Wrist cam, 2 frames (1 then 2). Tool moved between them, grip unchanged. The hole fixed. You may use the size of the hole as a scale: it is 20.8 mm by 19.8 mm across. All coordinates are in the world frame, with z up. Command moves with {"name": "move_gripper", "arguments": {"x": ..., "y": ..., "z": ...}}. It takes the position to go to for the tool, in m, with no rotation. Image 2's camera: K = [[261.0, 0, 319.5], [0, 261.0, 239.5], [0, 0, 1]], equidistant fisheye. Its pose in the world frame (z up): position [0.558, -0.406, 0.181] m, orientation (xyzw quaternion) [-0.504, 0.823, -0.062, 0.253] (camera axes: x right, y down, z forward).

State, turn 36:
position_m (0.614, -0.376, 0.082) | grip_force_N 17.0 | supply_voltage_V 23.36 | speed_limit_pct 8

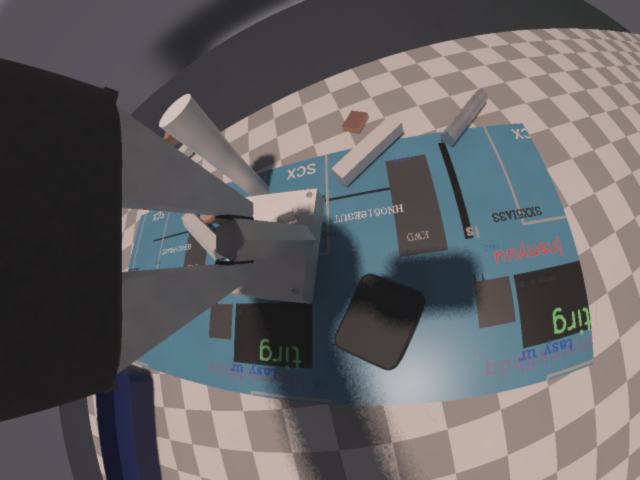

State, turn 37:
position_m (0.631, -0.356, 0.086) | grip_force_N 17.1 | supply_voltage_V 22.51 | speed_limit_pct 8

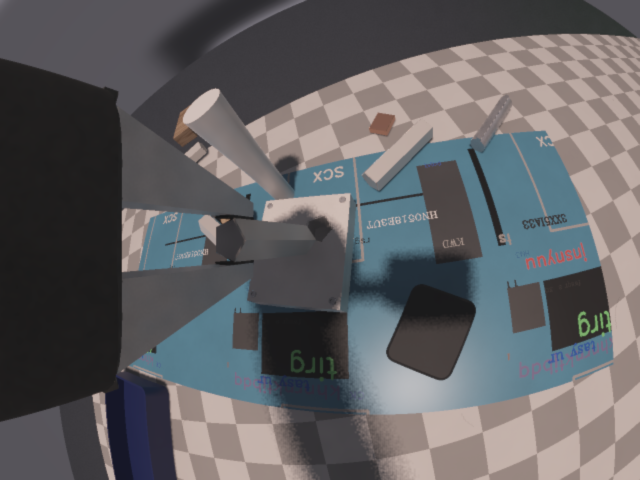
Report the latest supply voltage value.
22.51 V
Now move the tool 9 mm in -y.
{"name": "move_gripper", "arguments": {"x": 0.631, "y": -0.365, "z": 0.086}}
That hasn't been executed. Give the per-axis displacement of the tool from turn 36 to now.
(0.017, 0.020, 0.004)
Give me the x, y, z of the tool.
(0.631, -0.356, 0.086)
